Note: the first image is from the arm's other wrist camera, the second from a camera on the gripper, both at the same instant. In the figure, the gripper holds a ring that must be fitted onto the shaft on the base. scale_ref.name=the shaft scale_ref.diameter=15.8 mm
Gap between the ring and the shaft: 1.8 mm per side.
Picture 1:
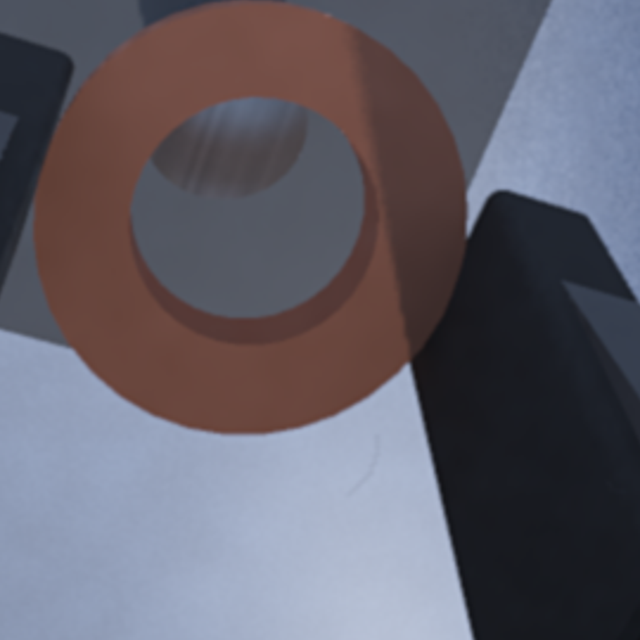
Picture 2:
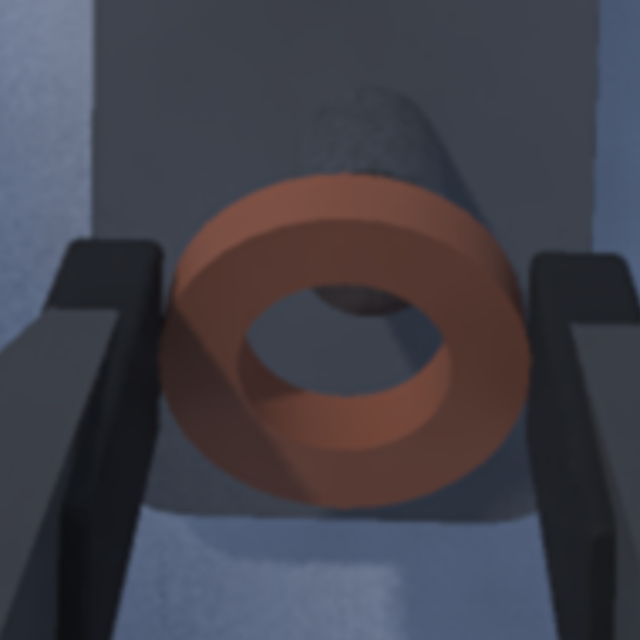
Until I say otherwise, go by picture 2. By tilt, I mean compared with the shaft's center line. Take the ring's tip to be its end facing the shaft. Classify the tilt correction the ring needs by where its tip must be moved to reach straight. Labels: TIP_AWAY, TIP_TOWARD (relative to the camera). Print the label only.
TIP_AWAY
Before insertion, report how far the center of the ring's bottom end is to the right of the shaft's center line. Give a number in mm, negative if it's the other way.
-2.3
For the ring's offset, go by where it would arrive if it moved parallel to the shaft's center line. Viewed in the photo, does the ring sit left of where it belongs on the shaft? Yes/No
Yes
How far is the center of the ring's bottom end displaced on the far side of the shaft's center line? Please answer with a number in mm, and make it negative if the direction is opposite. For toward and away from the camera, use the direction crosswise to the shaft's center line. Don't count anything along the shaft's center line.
-0.7
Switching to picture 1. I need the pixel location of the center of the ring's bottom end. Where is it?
(248, 202)
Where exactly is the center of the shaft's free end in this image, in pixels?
(224, 124)
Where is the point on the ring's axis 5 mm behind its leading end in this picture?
(255, 220)
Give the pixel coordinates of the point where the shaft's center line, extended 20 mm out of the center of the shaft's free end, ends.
(226, 233)
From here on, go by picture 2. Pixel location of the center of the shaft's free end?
(369, 243)
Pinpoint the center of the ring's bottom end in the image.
(345, 317)
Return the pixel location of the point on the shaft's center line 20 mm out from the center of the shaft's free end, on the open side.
(369, 378)
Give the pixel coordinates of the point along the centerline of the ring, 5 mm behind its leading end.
(344, 364)
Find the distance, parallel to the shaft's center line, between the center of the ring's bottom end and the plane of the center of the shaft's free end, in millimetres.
12.8 mm
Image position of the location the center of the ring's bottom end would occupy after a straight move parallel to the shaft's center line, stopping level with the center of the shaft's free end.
(348, 236)
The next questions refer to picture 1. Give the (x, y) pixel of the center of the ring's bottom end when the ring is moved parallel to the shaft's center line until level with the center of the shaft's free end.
(245, 137)
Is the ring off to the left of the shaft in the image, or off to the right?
It's off to the right.
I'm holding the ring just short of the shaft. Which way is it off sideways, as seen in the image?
Right.
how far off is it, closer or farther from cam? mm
farther, 1.4 mm
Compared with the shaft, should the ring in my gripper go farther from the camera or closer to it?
It should go closer to the camera.
